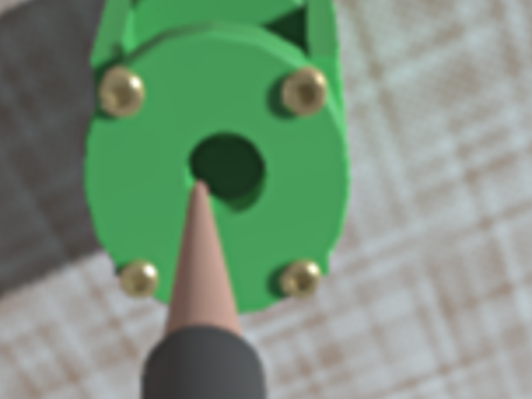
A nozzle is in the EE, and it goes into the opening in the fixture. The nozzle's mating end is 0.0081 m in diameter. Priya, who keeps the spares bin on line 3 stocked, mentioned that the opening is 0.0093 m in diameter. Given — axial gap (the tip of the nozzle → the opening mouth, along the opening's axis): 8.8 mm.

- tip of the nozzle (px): (197, 189)
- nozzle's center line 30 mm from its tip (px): (201, 332)
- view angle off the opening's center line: 23°
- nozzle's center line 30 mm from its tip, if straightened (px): (182, 339)
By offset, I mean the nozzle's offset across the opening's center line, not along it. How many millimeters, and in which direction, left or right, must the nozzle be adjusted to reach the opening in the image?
3.0 mm, right
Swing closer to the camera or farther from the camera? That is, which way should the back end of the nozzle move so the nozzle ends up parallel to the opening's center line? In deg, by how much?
farther, 2°
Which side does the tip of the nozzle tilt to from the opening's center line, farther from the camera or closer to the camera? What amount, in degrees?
farther, 2°
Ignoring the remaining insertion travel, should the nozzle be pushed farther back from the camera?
Yes.
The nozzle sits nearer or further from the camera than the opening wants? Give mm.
Nearer, 1.9 mm.
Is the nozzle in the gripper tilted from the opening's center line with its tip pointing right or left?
left
